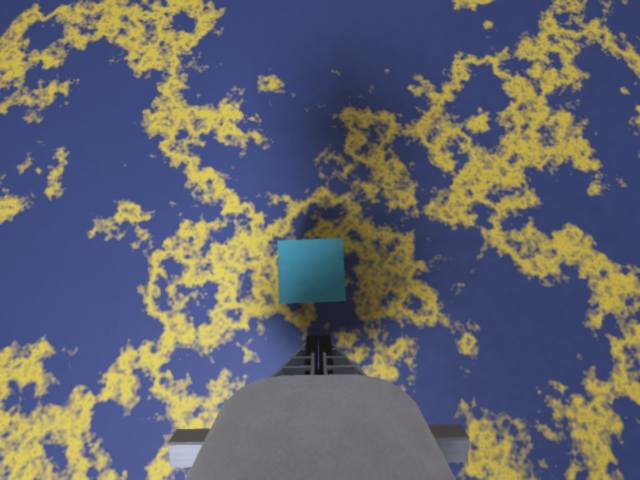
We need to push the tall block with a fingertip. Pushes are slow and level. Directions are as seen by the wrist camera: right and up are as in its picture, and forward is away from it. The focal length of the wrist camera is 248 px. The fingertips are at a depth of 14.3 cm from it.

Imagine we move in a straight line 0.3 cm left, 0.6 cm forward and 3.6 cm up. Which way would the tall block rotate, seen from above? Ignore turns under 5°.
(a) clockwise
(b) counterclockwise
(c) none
c
